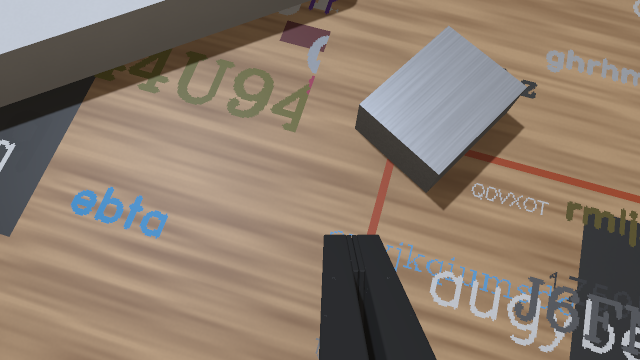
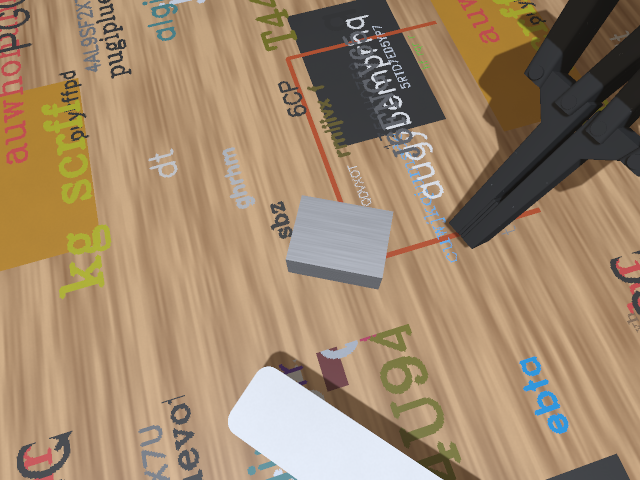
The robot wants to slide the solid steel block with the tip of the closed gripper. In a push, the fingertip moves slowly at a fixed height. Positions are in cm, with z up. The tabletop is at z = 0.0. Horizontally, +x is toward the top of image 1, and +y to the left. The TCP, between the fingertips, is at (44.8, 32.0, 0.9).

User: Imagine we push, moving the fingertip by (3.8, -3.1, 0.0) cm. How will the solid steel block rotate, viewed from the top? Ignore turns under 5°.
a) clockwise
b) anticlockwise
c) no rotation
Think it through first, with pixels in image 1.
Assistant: The push goes from (350, 264) to (453, 135).
In image 1, it goes mostly up.
The center of mass is at (437, 108).
The push's line passes right of the center of mass.
Pushing up, right of the center of mass, turns it counterclockwise.
Answer: b
